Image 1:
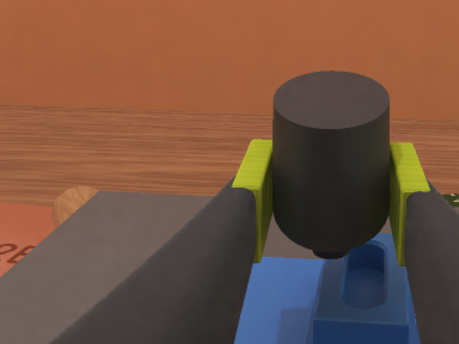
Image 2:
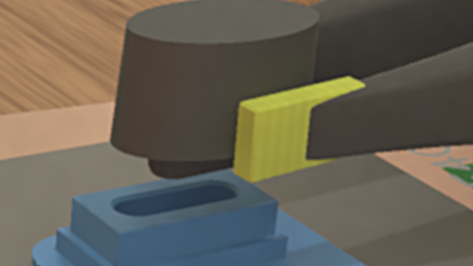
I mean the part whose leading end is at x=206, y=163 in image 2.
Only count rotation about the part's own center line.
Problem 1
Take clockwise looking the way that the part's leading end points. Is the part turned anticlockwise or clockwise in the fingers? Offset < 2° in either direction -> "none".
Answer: none
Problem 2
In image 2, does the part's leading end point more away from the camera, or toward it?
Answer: away
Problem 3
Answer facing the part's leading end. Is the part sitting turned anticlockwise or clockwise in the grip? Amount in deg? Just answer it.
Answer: 0.0°
